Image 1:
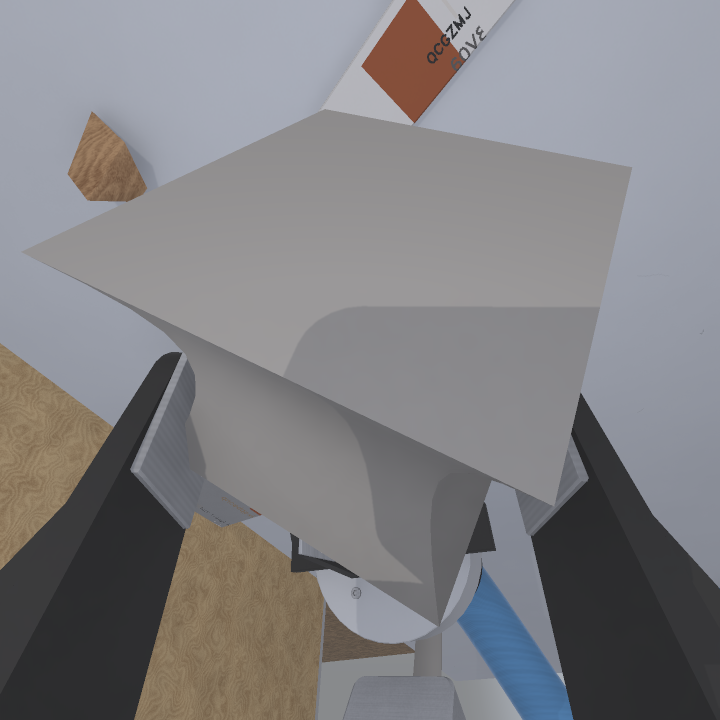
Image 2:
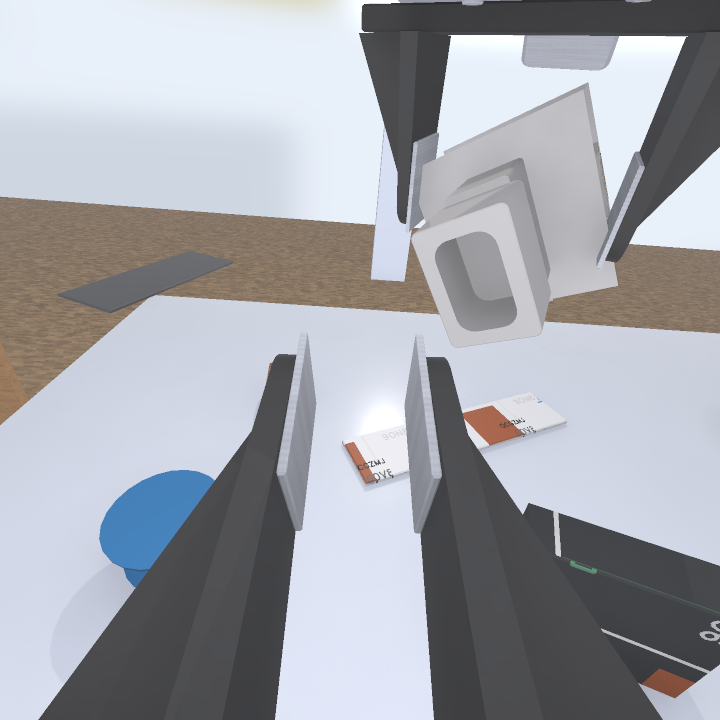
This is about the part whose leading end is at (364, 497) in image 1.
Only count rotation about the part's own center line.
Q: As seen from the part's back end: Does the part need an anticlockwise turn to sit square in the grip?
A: Yes

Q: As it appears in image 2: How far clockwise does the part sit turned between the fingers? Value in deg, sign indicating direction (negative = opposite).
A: -29

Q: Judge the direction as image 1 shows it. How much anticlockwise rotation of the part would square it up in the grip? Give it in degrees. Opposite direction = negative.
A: 29

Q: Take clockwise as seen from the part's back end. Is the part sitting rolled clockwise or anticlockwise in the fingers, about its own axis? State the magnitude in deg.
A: 29 deg clockwise
